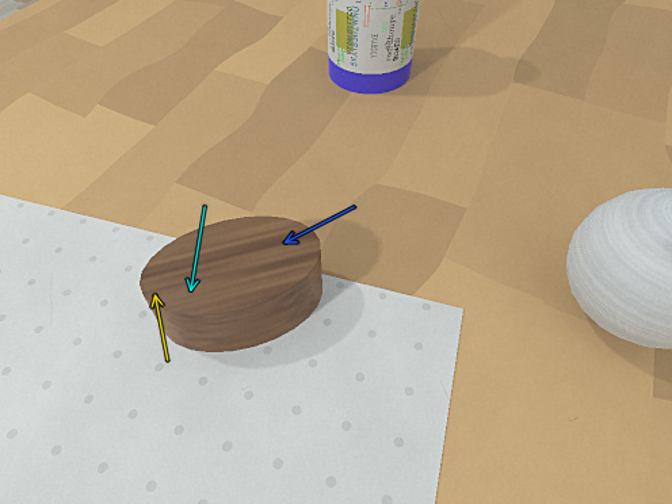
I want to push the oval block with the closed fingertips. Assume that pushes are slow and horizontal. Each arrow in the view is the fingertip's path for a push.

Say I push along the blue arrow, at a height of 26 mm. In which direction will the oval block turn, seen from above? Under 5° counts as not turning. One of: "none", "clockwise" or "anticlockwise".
none

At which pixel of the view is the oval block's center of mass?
[238, 283]

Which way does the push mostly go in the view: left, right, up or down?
left
